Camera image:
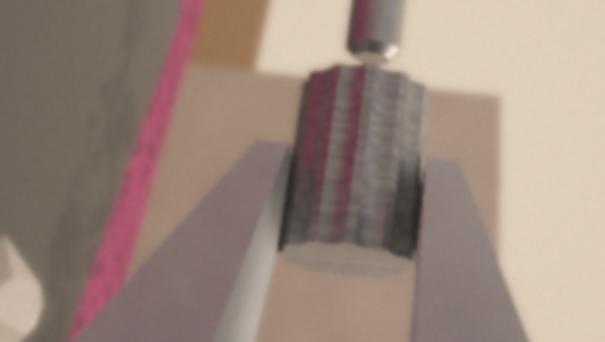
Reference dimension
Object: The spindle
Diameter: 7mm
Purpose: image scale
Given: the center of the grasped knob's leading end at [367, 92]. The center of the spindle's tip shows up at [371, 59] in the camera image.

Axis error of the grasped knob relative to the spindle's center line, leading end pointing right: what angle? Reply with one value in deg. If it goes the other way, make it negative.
0

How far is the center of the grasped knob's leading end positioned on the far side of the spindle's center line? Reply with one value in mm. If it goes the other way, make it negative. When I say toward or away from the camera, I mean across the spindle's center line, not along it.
-3

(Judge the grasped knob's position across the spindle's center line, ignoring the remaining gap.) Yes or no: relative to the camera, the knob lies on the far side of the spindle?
No

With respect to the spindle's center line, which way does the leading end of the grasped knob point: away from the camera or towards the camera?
away
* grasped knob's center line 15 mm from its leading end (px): [352, 212]
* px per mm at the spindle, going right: 8.0
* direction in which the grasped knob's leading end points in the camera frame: [0.08, -0.92, 0.38]
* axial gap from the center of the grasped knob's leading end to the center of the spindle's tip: 5 mm
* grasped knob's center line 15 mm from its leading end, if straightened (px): [352, 215]
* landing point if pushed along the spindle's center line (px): [372, 49]
